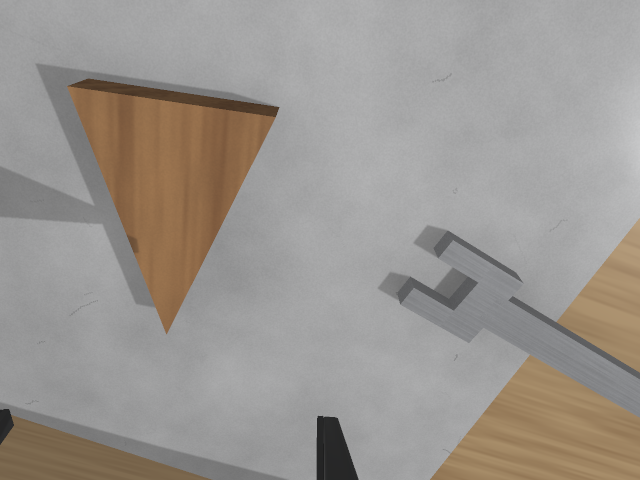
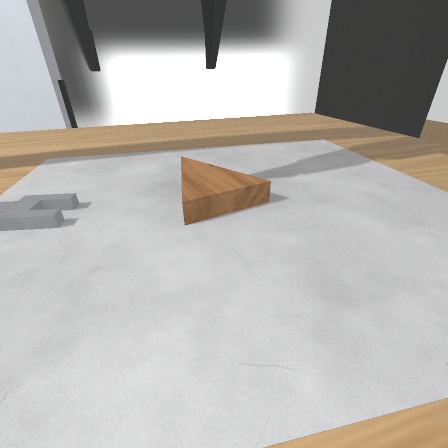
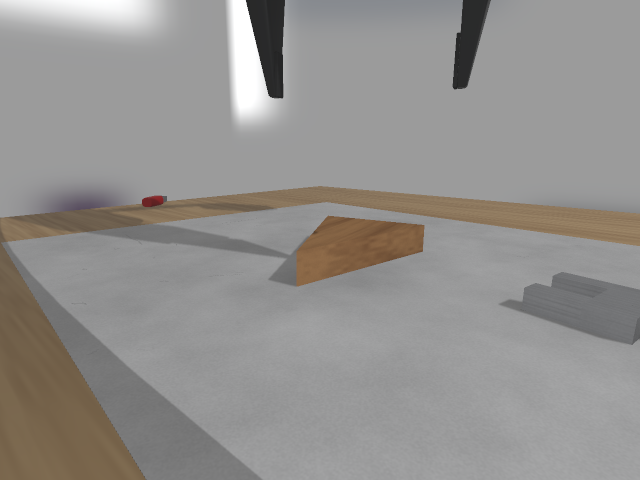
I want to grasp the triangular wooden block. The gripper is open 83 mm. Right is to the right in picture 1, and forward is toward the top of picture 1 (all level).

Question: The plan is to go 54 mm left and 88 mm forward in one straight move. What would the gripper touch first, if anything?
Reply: Nothing
